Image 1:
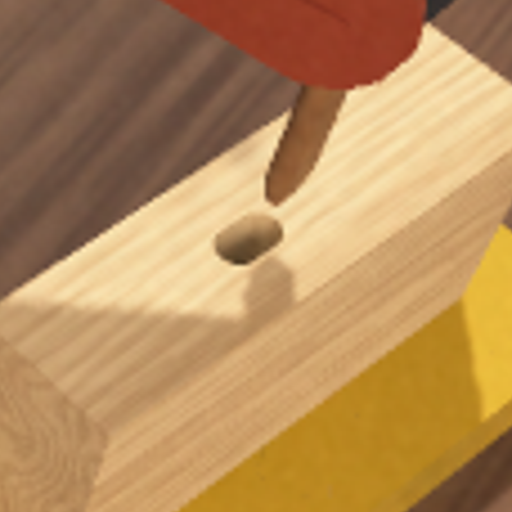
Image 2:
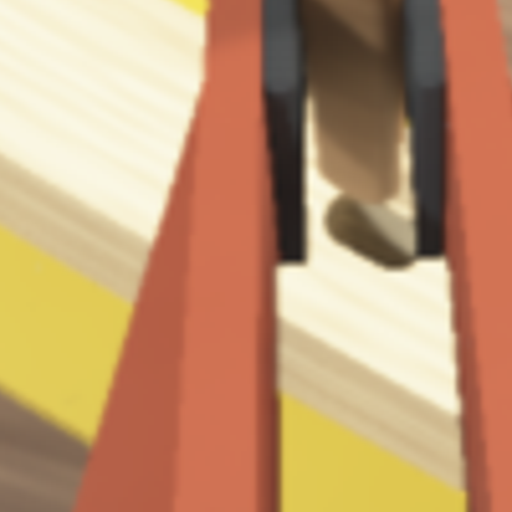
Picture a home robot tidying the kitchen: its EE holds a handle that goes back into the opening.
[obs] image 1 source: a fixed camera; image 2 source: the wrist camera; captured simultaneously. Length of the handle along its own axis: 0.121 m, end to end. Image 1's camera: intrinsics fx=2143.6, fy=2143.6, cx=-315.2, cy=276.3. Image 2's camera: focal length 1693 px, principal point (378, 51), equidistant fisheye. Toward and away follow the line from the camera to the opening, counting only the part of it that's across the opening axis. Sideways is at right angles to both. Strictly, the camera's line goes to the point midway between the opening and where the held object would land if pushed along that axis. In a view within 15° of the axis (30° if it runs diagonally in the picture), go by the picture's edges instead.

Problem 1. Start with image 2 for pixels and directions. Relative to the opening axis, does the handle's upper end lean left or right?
left
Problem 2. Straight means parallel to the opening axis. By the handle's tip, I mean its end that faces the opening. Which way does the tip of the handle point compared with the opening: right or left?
Right
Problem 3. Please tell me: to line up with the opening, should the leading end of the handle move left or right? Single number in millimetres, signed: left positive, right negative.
-1.8
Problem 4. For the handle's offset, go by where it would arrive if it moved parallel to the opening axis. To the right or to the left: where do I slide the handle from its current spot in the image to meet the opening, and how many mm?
To the right, 1.8 mm
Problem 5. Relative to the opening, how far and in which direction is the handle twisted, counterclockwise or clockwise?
It's twisted 6° counterclockwise.
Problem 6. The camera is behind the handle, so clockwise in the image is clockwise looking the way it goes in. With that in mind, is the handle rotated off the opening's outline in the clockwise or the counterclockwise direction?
It's rotated off in the counterclockwise direction.
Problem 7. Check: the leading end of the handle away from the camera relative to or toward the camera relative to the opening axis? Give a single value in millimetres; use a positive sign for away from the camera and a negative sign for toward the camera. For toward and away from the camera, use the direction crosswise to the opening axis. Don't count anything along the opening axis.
1.7
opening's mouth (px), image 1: (248, 238)
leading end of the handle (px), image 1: (280, 193)
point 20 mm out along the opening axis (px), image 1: (287, 136)
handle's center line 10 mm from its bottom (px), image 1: (303, 140)
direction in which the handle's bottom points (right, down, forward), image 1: [-0.07, 0.64, 0.76]
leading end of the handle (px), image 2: (359, 189)
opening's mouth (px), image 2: (373, 231)
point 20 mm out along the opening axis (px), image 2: (381, 168)
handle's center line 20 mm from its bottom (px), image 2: (356, 112)
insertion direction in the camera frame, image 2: [-0.04, 0.38, 0.92]
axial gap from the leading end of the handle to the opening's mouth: 8.1 mm
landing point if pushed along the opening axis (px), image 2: (357, 213)
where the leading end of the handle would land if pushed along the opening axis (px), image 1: (264, 233)
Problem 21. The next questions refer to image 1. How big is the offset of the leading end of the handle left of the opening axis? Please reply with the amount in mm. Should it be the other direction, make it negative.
-1.7
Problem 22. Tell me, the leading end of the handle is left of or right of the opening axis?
right
